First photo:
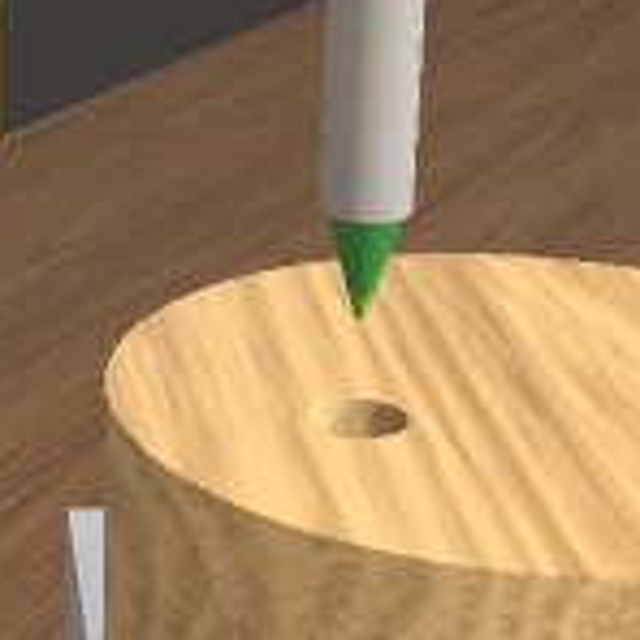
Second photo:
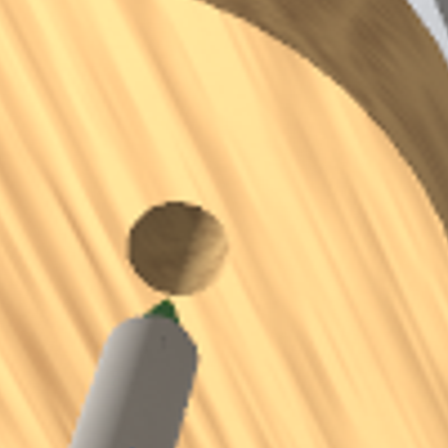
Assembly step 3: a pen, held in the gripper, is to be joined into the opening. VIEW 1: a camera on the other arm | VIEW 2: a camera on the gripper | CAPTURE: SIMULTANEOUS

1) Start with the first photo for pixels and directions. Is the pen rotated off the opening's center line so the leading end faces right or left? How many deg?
0°
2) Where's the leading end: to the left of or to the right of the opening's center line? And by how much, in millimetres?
0.4 mm left
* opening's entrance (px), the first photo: (357, 418)
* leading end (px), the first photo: (359, 317)
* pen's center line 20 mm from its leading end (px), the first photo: (369, 129)
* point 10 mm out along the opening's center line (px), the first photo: (362, 328)
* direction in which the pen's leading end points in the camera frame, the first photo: [0.01, 0.93, 0.36]
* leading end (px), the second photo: (167, 302)
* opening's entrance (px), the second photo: (178, 249)
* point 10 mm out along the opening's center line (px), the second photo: (164, 293)
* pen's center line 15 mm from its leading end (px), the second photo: (145, 374)
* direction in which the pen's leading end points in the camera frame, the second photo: [0.25, -0.58, 0.77]
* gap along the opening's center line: 10.9 mm
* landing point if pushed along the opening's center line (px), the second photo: (183, 254)
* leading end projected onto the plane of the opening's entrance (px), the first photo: (353, 415)
